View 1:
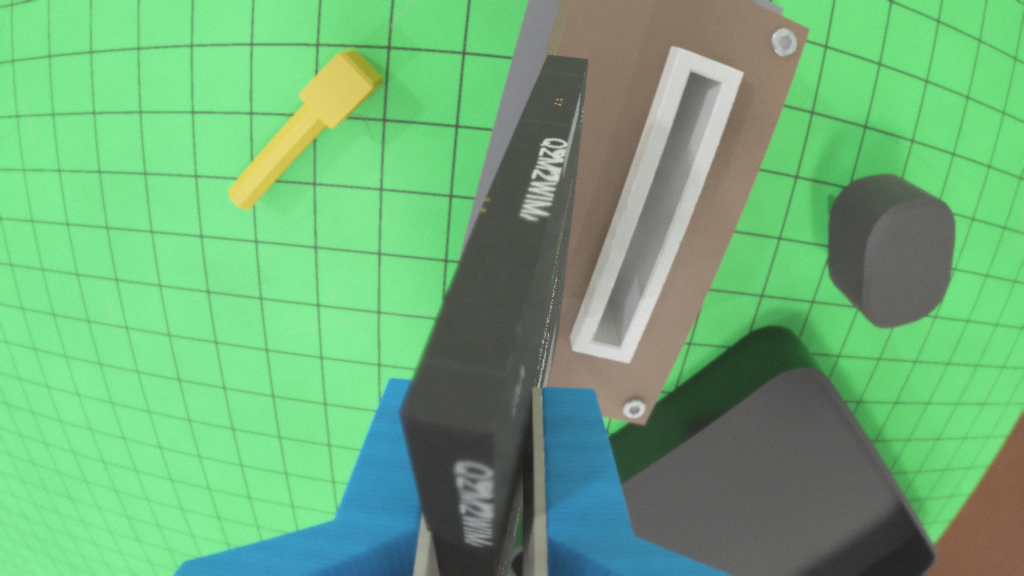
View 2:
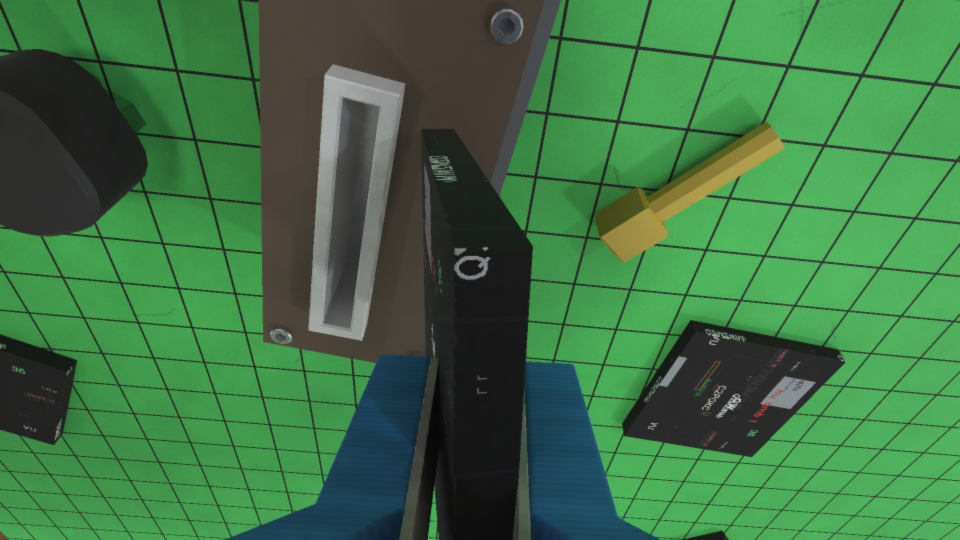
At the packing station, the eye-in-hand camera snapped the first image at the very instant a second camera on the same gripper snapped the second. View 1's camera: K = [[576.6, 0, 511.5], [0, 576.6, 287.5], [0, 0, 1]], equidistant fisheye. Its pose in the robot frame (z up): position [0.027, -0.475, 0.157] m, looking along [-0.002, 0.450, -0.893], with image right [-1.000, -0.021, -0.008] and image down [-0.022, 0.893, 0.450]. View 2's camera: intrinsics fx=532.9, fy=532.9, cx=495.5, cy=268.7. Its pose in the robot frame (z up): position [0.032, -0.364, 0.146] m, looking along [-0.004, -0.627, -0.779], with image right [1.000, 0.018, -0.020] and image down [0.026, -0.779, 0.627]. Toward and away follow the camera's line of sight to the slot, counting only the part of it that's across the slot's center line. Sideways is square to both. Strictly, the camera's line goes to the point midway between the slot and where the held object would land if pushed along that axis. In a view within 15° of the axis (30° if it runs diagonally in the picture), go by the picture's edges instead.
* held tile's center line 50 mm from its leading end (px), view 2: (465, 419)
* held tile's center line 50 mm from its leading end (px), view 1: (498, 442)
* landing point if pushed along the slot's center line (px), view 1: (552, 199)
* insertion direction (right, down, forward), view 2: [0.02, -0.63, 0.78]
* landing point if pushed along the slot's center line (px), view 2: (443, 249)
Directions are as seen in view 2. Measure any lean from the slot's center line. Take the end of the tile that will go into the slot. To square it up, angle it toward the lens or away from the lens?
Toward the lens
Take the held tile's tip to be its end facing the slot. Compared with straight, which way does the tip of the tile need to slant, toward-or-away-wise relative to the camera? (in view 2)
Toward the camera
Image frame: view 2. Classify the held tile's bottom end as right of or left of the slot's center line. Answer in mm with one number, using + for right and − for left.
+22
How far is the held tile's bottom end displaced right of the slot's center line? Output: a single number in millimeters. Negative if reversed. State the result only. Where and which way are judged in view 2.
+22
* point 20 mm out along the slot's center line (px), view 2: (322, 290)
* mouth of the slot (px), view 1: (655, 220)
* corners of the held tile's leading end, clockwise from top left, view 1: (548, 54), (588, 58), (558, 331), (530, 326)
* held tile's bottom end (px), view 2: (438, 274)
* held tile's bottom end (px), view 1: (555, 214)
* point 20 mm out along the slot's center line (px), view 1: (680, 259)
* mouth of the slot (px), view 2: (346, 233)
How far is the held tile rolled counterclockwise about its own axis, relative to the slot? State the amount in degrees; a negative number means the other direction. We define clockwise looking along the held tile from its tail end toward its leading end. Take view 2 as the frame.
+12
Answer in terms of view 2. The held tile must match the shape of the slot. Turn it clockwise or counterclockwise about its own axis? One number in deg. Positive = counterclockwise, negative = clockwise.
-12
